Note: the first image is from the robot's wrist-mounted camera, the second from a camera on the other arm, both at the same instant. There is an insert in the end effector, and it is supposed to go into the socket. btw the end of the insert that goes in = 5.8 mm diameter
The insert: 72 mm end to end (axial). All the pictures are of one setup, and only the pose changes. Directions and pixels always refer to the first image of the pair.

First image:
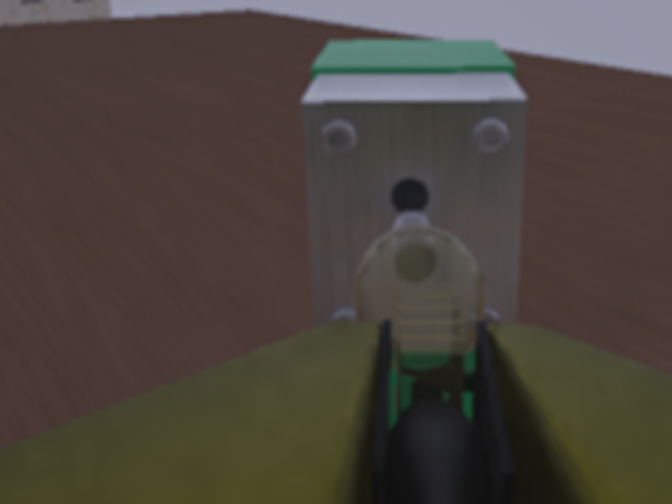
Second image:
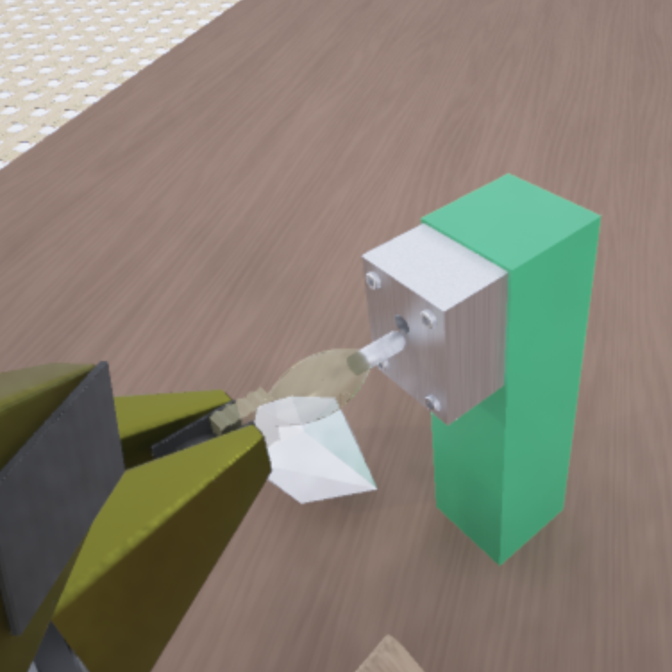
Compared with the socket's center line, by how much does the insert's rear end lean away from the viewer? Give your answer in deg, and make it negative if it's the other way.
-3

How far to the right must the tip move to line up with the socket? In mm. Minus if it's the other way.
-0.2

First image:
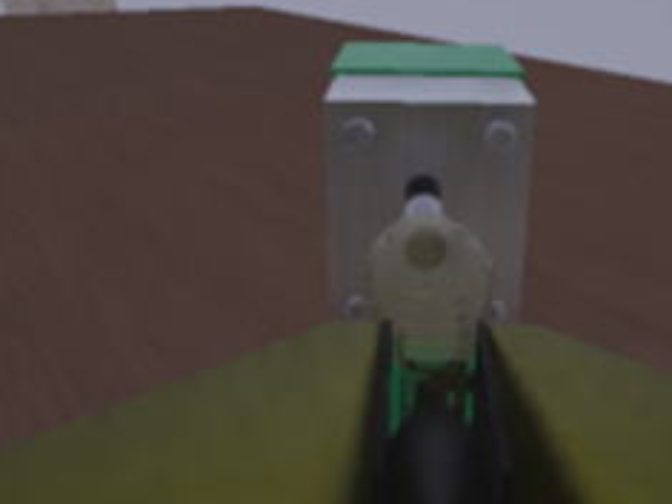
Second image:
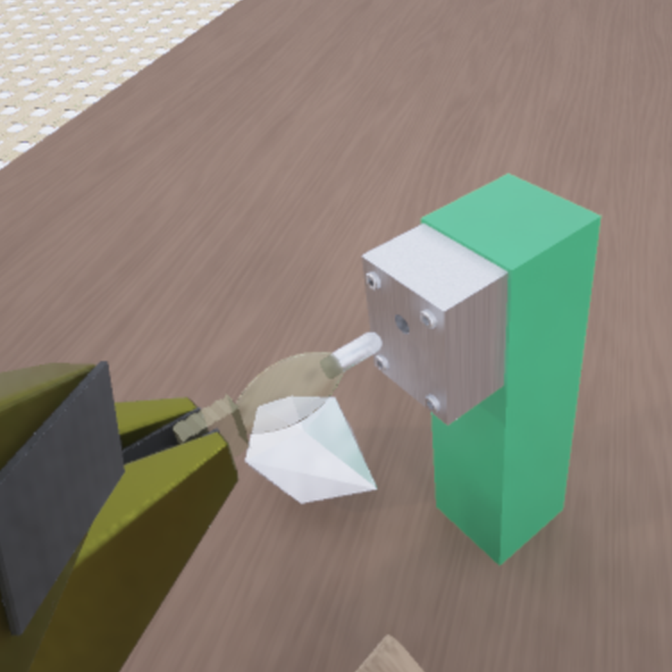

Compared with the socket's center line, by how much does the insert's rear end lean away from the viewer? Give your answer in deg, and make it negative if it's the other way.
0

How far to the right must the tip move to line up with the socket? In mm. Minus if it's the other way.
0.0
